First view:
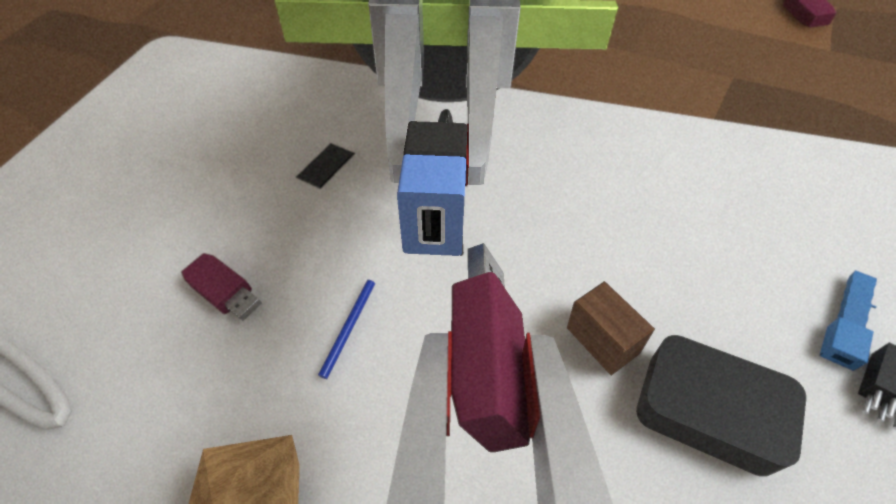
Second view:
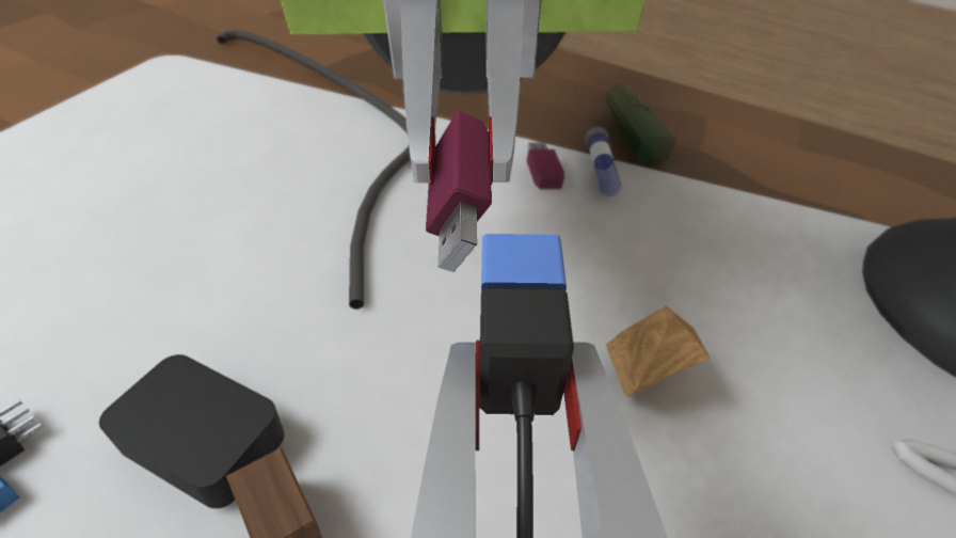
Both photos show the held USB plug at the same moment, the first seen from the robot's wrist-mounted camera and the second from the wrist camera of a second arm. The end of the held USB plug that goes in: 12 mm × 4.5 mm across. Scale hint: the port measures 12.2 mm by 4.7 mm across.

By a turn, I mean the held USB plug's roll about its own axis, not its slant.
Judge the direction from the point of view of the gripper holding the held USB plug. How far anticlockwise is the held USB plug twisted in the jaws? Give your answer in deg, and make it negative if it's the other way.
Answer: 29
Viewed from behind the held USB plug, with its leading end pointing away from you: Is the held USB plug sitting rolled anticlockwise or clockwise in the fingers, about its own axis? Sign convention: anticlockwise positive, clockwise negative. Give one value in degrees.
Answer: 29
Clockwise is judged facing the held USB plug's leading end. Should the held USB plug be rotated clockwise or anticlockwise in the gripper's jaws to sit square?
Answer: Anticlockwise
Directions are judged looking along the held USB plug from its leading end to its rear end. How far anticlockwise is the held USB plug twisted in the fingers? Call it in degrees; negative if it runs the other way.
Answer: -29
